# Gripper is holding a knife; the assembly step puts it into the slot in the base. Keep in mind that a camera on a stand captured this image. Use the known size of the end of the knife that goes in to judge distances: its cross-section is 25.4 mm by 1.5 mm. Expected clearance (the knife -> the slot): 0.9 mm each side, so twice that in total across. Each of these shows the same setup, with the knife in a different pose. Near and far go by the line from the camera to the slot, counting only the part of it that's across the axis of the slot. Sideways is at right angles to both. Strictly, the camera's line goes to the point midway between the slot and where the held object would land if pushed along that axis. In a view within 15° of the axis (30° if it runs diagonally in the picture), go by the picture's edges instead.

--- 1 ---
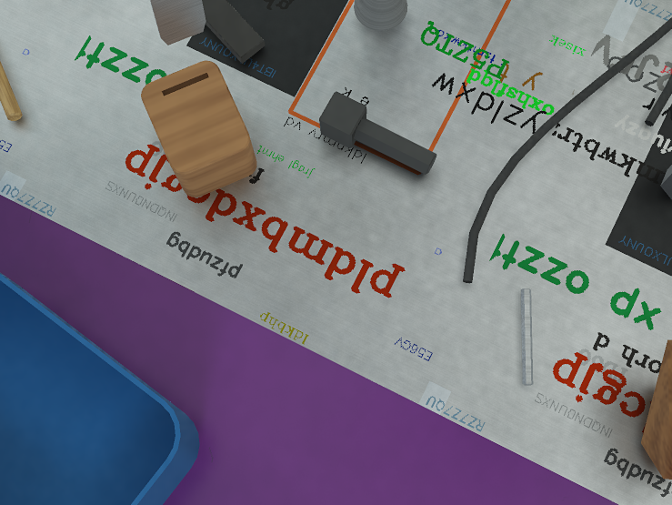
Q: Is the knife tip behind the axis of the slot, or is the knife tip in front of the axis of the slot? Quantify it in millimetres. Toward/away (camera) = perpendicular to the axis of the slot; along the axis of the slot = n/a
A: Behind, 11.8 mm

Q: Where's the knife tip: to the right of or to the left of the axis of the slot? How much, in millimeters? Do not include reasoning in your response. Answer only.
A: Right, 8.7 mm

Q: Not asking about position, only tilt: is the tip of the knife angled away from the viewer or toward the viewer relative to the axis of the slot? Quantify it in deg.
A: Toward, 6°

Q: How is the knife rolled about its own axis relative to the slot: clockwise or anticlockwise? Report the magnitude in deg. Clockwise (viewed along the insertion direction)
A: Anticlockwise, 2°
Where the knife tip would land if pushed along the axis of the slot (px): (193, 60)
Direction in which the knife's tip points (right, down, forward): [-0.03, 0.32, 0.95]

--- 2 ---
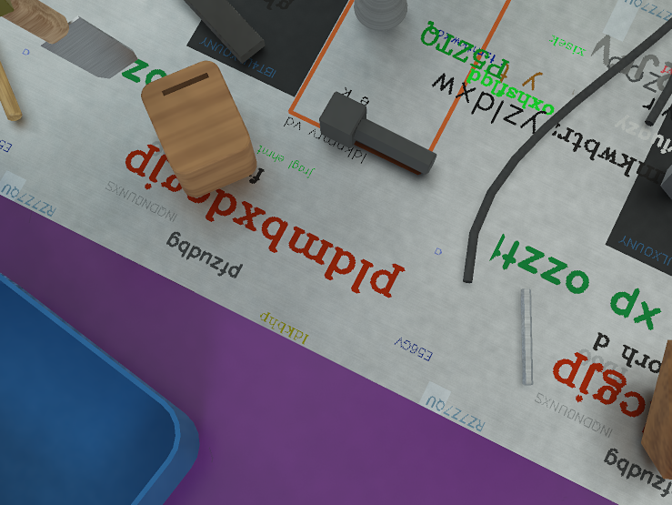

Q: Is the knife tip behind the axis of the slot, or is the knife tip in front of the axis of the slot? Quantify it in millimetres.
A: Behind, 20.6 mm

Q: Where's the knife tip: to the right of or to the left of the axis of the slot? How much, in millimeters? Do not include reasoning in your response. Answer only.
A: Left, 27.2 mm

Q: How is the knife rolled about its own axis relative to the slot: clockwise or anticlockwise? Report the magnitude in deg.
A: 0°
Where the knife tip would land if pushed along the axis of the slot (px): (125, 72)
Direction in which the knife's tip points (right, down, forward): [0.35, 0.08, 0.93]

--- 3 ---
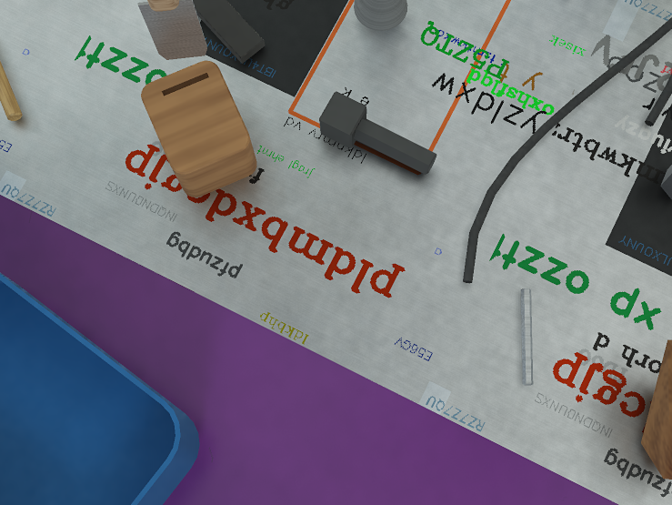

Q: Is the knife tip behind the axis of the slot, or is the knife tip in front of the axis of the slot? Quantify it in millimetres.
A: Behind, 1.1 mm

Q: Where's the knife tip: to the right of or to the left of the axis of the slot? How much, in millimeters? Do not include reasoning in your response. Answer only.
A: Right, 5.4 mm

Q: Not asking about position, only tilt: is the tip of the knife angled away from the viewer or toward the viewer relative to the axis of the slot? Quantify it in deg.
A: 0°

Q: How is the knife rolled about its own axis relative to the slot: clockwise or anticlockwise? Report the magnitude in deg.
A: Clockwise, 17°
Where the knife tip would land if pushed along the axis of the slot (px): (193, 79)
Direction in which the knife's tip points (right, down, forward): [0.00, 0.20, 0.98]

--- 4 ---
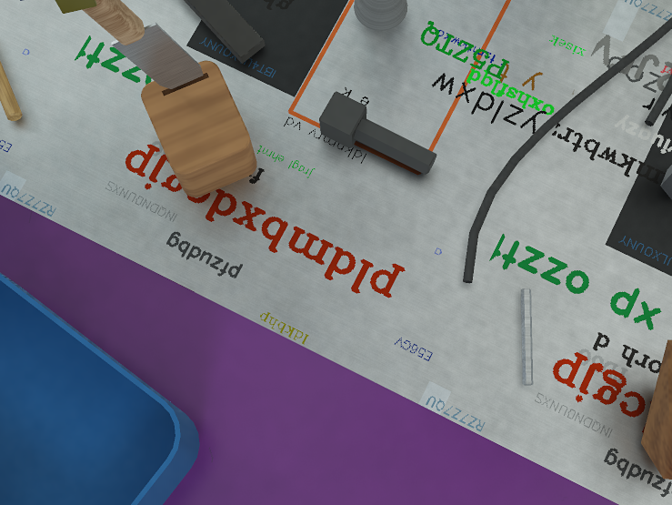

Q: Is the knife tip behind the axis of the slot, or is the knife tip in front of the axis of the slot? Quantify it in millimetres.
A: In front, 2.2 mm

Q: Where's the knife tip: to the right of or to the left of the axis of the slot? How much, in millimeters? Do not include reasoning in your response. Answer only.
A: Right, 1.4 mm

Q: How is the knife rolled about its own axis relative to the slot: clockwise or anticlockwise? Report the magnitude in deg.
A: Clockwise, 9°
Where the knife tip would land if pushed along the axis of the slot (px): (189, 86)
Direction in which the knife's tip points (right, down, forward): [0.31, 0.19, 0.93]

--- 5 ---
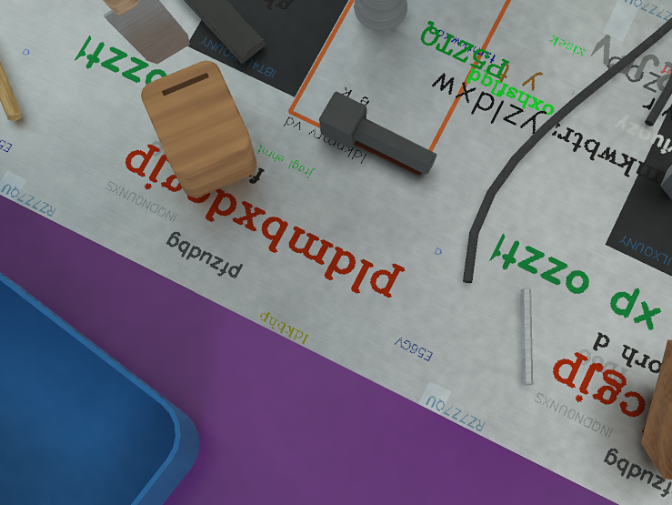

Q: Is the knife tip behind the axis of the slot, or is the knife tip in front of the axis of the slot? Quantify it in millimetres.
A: Behind, 5.9 mm

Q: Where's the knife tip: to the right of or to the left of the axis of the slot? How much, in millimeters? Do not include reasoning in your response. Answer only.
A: 0.0 mm

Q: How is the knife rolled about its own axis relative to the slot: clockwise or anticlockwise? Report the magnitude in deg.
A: Anticlockwise, 2°
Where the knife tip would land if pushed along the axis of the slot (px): (181, 75)
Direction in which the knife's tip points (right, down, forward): [0.22, 0.17, 0.96]

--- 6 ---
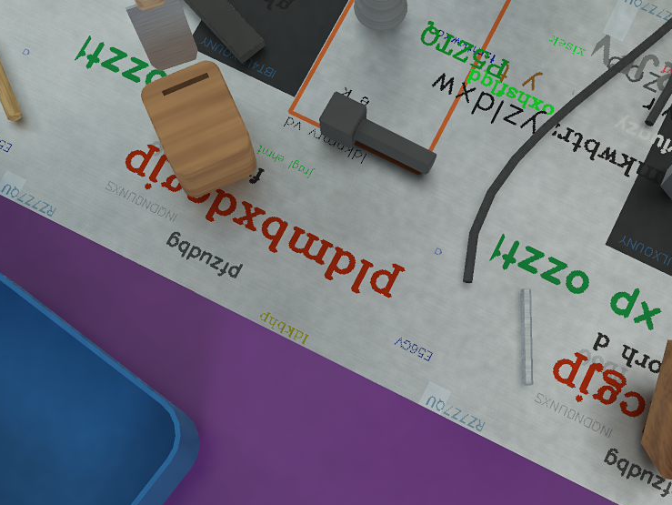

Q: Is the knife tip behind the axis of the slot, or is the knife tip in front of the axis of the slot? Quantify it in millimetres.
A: Behind, 0.3 mm

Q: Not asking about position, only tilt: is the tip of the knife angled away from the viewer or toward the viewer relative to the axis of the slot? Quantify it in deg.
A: Toward, 6°

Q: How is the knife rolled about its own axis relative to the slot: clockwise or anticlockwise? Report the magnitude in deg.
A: Clockwise, 5°
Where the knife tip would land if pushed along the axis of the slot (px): (185, 83)
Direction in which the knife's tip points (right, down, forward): [0.05, 0.29, 0.96]

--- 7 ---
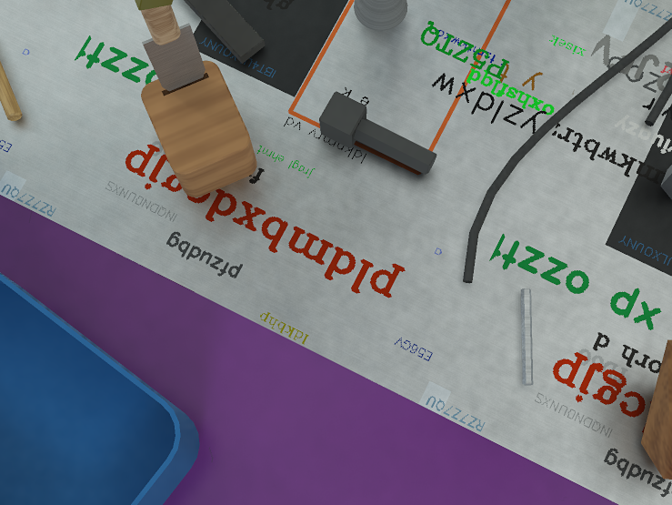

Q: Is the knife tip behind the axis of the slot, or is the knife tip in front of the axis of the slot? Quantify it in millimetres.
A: 0.0 mm

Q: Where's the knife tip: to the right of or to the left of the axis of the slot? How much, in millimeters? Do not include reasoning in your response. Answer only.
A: Right, 0.4 mm

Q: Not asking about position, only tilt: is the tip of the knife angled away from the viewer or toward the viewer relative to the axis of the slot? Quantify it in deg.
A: 0°

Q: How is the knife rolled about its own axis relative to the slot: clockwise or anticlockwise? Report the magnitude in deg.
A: 0°
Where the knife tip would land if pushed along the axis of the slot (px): (186, 83)
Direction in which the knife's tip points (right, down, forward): [0.00, 0.20, 0.98]
